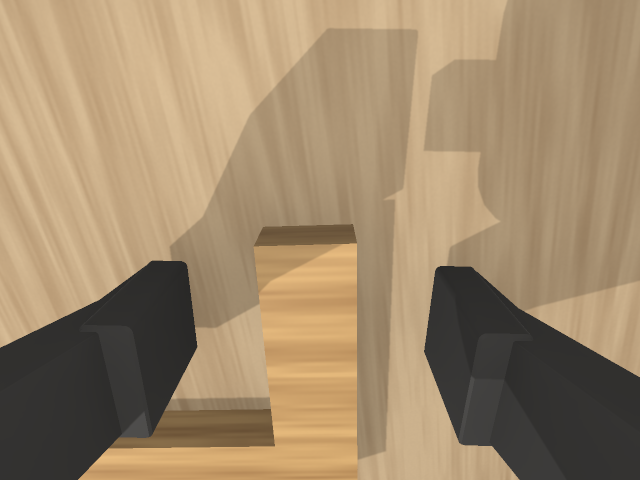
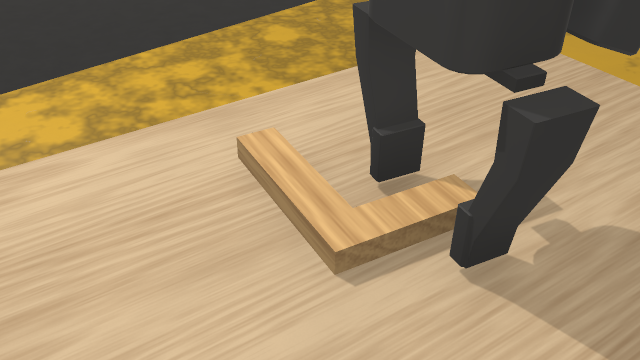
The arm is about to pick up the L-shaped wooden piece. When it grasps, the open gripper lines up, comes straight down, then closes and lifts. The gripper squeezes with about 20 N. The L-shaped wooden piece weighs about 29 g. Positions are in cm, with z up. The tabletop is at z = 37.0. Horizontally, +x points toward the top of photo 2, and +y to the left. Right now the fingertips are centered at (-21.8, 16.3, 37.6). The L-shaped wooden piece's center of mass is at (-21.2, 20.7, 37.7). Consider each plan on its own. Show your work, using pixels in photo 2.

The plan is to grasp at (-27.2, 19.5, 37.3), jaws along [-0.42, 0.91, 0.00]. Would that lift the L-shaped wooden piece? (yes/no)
Open fingertips: (305, 316) and (434, 273)
Their height above the table: 0.3 cm
Way in: clear.
Between the pads: nothing. They close 0.8 cm to the side of it.
Answer: no

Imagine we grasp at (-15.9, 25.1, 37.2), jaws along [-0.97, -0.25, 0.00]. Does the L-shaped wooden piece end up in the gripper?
Open fingertips: (250, 123) and (269, 179)
Their height above the table: 0.2 cm
Way in: a finger hits the L-shaped wooden piece at (266, 172).
Answer: No.
